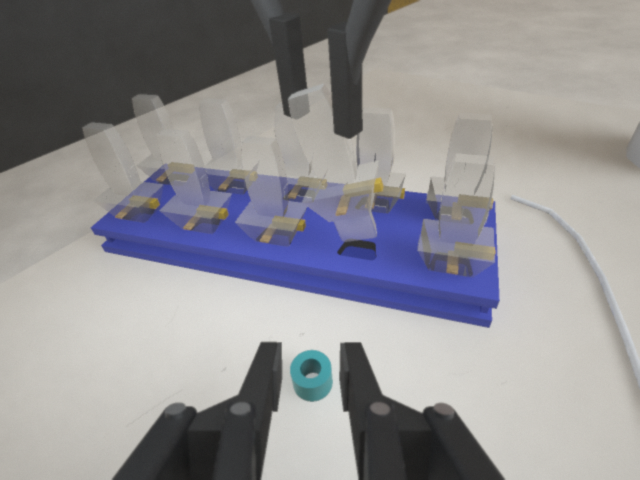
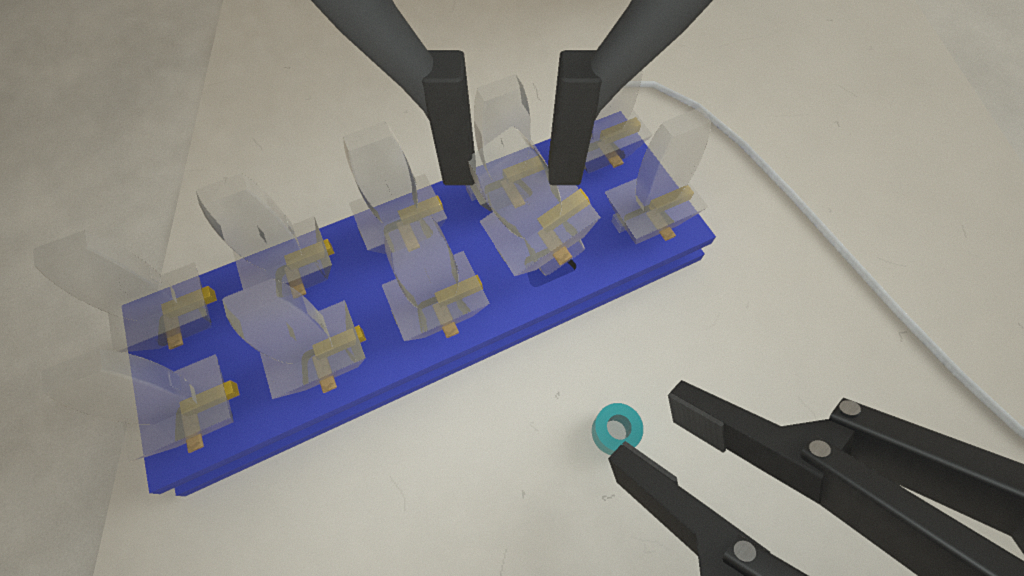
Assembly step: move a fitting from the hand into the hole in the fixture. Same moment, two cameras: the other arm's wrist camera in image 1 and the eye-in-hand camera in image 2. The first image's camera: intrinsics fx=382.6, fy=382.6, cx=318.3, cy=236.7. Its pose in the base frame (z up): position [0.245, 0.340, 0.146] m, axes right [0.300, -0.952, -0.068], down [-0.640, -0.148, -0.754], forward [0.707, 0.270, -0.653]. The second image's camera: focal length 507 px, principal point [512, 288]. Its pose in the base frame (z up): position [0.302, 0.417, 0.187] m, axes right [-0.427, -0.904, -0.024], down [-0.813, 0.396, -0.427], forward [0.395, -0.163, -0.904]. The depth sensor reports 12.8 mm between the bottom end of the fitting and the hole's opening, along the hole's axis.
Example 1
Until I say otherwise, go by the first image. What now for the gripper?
Tilt the fitting's back end 17.3° right and 3.6° towards the camera, pivoting on its bottom. Turn it 4.1° clockwise, as seen from its back end. Move the fitting 1.1 mm left and 3.1 mm away from the camera. Then slide it straight in.
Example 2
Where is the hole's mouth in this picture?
[358, 248]
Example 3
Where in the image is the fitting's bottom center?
[360, 232]
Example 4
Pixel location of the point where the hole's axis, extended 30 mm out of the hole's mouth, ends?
[358, 197]
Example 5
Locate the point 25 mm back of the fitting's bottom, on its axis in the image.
[343, 187]
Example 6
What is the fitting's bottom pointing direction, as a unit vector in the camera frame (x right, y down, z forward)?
[0.36, 0.76, 0.55]
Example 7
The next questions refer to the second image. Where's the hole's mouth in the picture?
[548, 264]
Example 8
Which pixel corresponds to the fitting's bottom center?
[557, 251]
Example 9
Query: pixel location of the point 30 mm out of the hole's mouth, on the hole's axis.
[551, 221]
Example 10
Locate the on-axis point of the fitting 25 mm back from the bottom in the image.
[540, 223]
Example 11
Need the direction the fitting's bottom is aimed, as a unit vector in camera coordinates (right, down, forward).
[0.29, 0.28, 0.91]
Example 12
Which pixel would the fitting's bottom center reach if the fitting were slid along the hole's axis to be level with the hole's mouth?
[555, 268]
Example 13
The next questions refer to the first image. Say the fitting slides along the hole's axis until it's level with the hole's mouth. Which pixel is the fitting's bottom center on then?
[360, 253]
